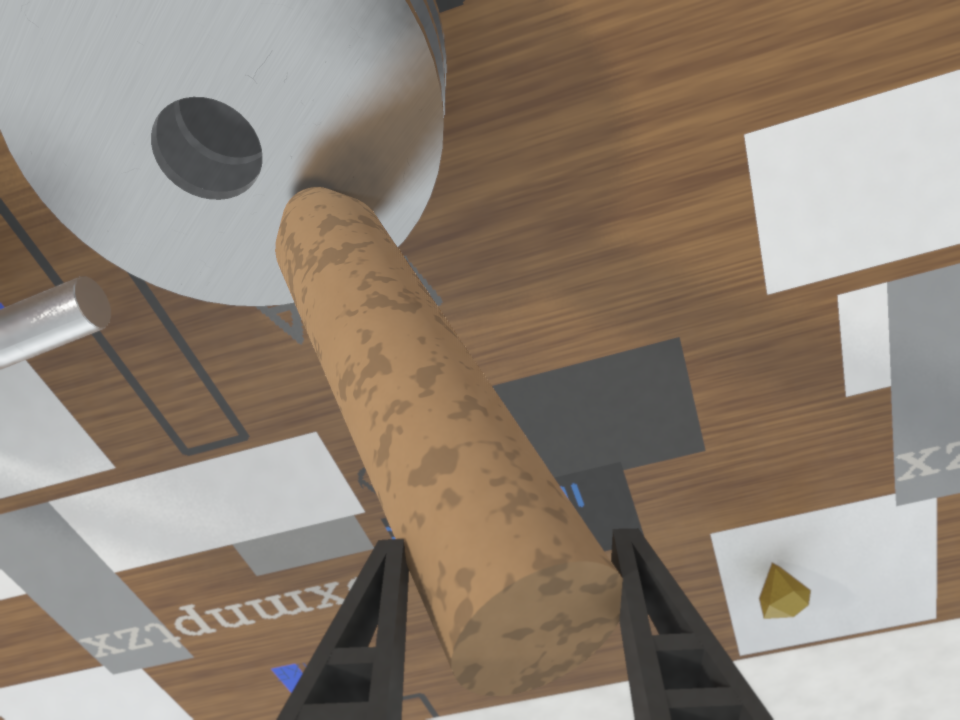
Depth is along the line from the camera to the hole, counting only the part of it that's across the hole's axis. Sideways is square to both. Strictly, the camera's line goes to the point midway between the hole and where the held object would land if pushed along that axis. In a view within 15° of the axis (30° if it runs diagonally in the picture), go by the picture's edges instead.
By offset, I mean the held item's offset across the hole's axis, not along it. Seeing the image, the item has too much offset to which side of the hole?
The right
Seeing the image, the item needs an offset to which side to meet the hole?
The left
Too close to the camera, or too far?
Too far.
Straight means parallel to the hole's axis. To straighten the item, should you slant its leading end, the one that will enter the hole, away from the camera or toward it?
toward
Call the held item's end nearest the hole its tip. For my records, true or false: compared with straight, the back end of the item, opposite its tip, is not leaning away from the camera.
True
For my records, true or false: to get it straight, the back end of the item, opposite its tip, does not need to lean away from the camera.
False
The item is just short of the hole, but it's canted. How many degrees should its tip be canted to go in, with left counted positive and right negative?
-18°
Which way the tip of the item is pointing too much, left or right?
It points too much to the left.
